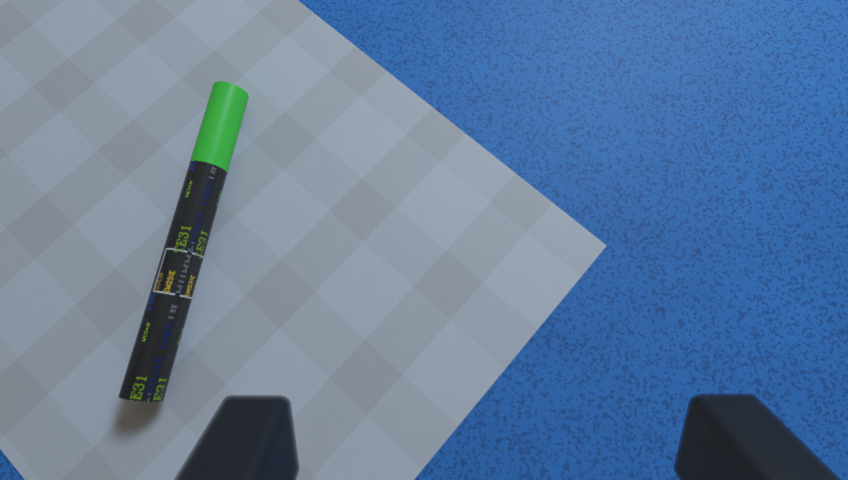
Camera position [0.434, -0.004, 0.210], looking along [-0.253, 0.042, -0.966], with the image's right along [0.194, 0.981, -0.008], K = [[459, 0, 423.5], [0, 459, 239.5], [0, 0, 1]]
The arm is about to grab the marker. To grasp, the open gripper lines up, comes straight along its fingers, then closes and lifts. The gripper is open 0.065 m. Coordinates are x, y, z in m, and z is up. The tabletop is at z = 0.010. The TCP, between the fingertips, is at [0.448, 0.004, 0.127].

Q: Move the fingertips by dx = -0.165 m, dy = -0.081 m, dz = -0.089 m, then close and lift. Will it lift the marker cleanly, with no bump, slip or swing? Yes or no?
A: No

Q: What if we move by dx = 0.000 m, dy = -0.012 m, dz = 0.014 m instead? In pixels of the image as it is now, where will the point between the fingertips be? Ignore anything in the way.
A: [418, 469]

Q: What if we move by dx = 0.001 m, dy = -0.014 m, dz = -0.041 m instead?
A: [415, 425]

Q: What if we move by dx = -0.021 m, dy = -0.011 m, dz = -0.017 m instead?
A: [403, 329]
